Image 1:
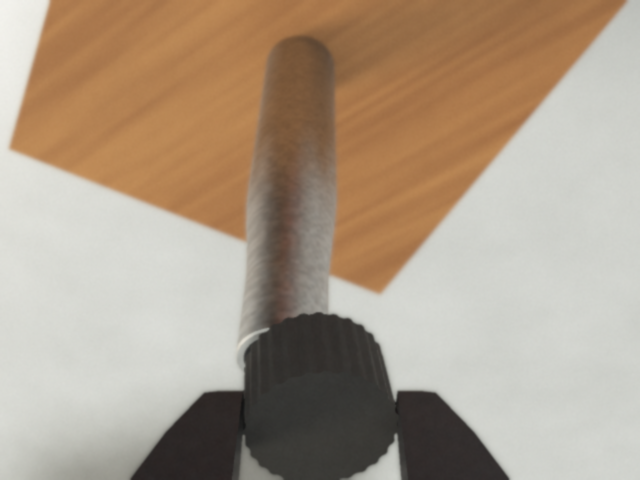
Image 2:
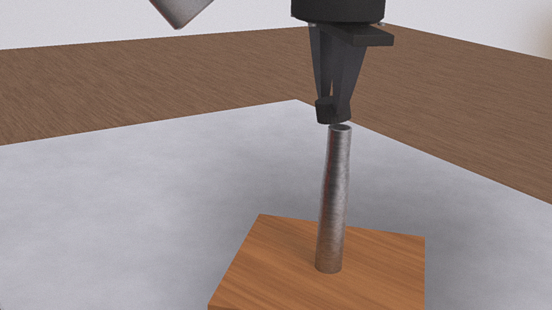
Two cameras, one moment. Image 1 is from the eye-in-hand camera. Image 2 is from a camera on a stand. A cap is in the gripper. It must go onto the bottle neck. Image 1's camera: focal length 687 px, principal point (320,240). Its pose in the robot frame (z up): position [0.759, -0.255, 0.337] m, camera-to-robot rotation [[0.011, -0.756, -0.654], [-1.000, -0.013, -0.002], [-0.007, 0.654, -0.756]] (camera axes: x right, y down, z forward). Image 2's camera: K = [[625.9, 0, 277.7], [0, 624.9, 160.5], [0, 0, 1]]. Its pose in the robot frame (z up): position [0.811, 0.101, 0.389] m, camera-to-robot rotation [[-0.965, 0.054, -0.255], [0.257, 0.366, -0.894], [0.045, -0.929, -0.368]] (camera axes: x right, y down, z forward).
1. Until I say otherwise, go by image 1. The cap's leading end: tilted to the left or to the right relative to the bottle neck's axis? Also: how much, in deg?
Left, 5 degrees
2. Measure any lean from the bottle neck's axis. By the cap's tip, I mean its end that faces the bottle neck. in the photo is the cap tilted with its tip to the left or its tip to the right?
left
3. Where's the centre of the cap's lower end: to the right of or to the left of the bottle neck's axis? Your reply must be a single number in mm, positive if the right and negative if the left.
5.2
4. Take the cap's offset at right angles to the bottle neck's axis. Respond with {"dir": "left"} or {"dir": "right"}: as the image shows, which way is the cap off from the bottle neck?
{"dir": "right"}
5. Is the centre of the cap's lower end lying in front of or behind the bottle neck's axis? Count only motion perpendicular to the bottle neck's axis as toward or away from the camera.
In front
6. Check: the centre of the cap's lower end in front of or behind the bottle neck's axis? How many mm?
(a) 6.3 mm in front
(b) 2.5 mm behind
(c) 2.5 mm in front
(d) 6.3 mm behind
c
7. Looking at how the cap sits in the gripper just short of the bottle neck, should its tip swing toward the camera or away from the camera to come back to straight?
Its tip should swing 10° toward the camera.
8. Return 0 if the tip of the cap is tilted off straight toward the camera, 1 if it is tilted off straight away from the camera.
1
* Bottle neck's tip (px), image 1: (282,360)
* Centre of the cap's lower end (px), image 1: (314,368)
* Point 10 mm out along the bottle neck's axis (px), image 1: (278,412)
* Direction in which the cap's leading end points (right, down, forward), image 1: [-0.08, -0.51, 0.86]
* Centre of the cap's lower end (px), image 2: (334,119)
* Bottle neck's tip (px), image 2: (340,127)
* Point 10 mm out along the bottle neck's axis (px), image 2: (341,111)
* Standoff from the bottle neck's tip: 3.5 mm
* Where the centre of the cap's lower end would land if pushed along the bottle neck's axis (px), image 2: (333,124)
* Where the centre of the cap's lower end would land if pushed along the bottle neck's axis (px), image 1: (314,351)
